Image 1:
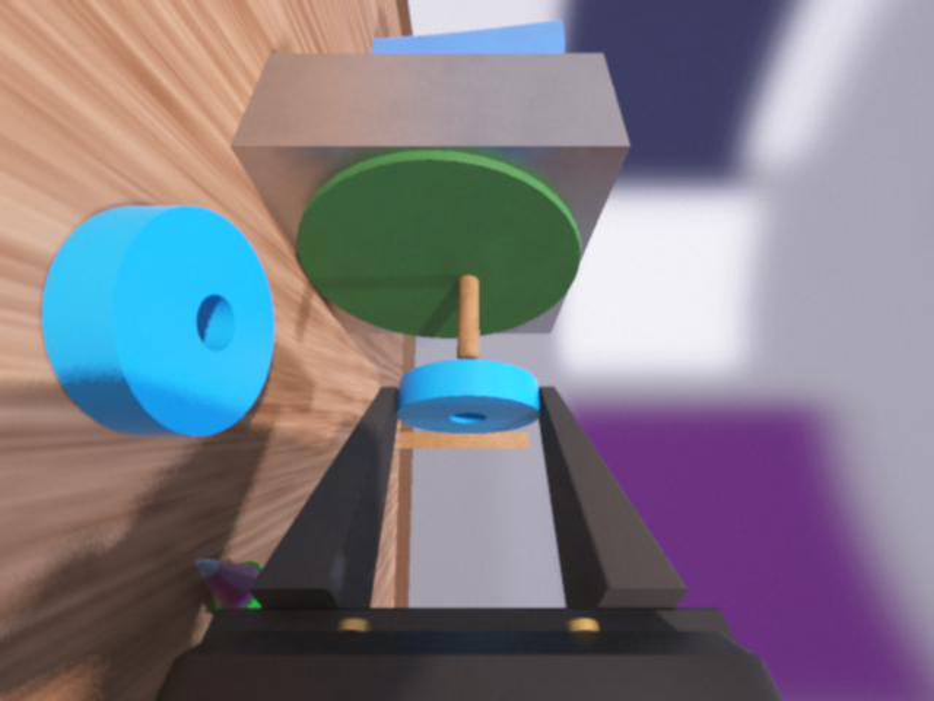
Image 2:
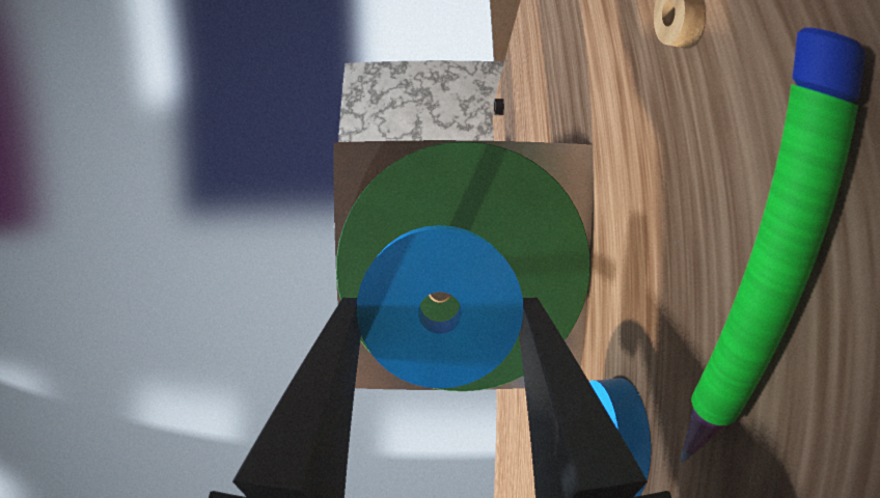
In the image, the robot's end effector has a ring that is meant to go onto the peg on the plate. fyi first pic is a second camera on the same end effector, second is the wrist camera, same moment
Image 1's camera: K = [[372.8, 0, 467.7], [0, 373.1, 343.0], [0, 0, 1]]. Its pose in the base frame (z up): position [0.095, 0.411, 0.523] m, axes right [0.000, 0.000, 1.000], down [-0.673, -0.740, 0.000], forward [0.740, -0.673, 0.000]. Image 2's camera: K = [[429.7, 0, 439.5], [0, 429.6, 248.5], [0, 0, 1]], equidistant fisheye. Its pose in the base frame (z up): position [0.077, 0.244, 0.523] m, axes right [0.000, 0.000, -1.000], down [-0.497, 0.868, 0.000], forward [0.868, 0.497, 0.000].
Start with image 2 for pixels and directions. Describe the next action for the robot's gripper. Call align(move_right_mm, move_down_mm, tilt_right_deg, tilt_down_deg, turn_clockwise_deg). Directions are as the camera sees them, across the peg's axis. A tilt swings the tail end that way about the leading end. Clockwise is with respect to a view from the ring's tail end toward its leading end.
align(0.0, -0.8, 0, 0, 0)
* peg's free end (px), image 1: (468, 359)
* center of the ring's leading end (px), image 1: (468, 386)
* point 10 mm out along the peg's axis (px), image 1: (468, 387)
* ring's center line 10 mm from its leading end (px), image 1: (468, 416)
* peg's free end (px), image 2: (439, 291)
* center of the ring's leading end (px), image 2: (439, 302)
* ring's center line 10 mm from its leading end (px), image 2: (440, 312)
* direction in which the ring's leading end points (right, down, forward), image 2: [0.00, -0.15, 0.99]
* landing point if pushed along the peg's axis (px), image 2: (439, 293)
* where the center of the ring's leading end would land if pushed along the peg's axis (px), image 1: (468, 358)
